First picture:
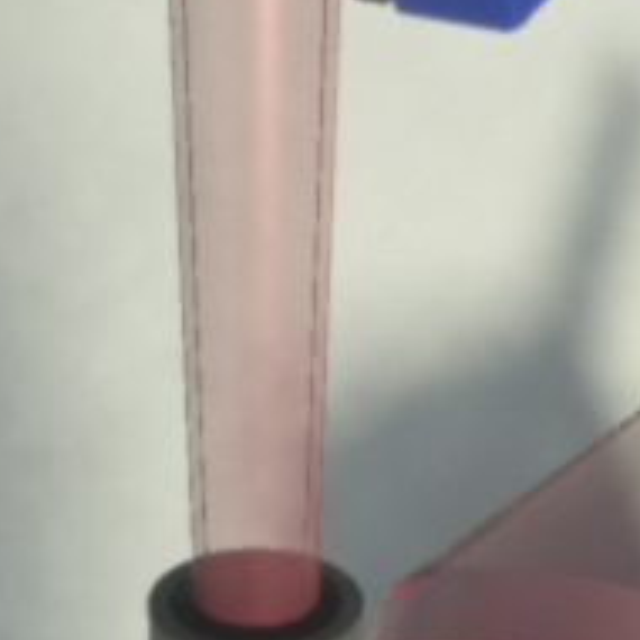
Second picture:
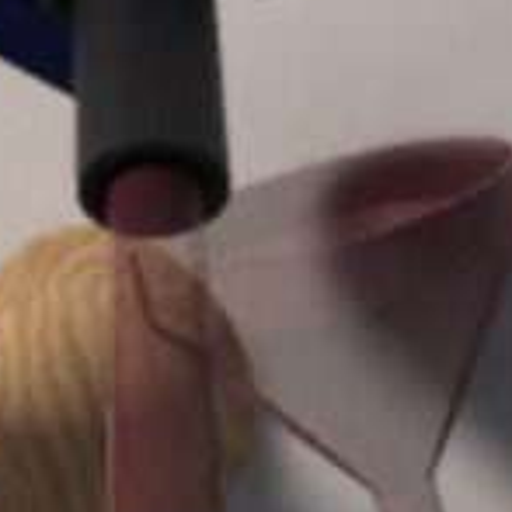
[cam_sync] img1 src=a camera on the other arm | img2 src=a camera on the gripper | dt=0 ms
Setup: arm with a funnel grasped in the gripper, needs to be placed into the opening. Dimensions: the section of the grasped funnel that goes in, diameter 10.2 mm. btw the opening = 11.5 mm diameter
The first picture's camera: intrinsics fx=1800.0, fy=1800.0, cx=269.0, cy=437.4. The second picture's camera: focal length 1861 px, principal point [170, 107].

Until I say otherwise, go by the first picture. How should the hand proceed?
It's lined up and straight, so guide it straight in.
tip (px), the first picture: [255, 593]
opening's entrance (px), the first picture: [255, 600]
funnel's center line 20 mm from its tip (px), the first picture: [255, 309]
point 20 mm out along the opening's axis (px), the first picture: [255, 317]
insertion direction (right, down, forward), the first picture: [0.00, 0.90, 0.43]
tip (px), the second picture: [154, 195]
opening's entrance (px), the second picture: [153, 191]
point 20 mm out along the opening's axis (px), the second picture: [162, 373]
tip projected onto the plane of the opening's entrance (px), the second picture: [153, 191]
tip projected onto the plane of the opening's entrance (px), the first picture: [255, 600]
